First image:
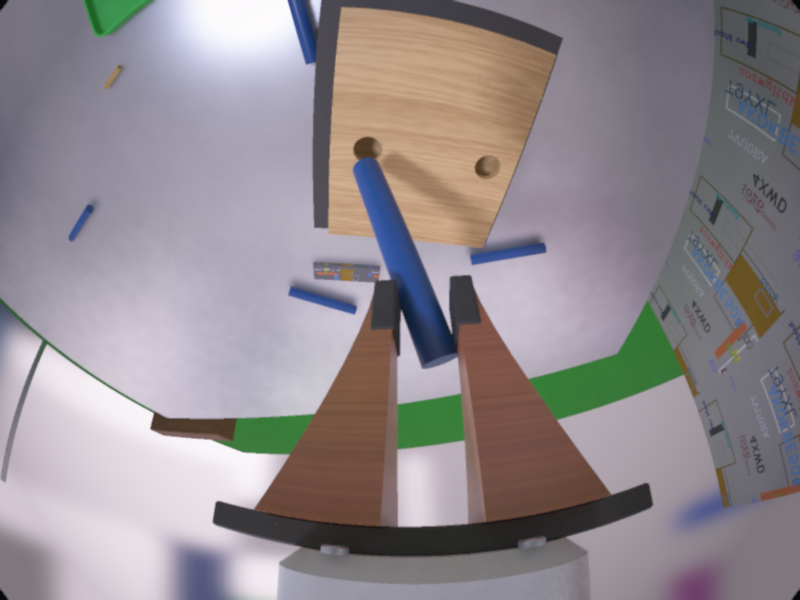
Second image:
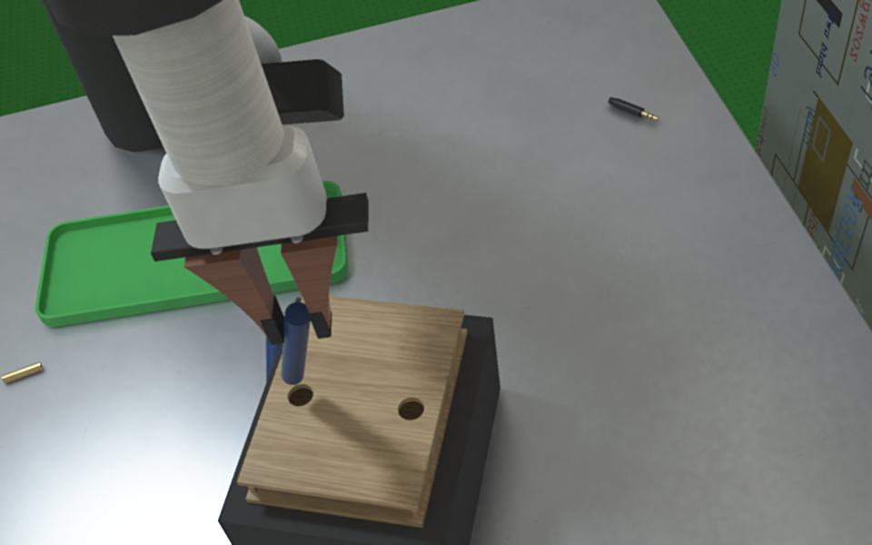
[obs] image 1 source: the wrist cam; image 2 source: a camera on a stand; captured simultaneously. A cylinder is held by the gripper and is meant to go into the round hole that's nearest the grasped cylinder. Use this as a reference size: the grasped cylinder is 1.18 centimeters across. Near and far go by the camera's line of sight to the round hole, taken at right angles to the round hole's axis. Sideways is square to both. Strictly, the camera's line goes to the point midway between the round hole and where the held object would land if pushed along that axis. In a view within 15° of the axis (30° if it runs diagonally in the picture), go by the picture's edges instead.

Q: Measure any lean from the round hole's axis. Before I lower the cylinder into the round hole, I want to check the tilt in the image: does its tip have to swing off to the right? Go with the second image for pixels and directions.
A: Yes
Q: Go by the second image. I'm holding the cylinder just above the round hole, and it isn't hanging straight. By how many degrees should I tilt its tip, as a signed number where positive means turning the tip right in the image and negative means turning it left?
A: 8°
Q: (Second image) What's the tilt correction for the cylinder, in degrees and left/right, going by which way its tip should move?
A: 8° right
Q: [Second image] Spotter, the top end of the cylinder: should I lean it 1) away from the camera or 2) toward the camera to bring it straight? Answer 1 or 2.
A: 1
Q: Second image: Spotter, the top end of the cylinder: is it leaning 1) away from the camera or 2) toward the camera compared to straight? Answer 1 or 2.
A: 2
